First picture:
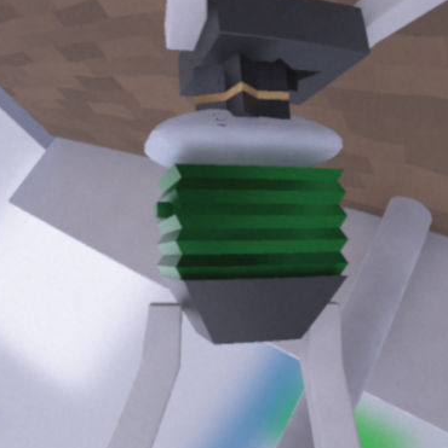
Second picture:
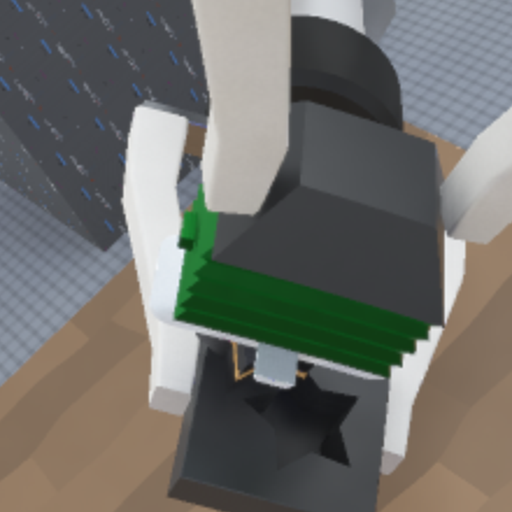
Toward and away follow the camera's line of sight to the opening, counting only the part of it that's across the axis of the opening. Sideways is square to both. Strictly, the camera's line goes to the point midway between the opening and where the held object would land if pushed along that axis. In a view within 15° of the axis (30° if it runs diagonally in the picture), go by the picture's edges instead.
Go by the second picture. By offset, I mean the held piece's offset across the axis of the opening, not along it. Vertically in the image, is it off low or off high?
High
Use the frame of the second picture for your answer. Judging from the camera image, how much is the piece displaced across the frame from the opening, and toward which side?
14.1 mm toward the left
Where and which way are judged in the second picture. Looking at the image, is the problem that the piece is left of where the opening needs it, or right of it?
It's left of it.
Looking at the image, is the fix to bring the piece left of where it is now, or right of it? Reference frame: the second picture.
The fix is to bring it right.
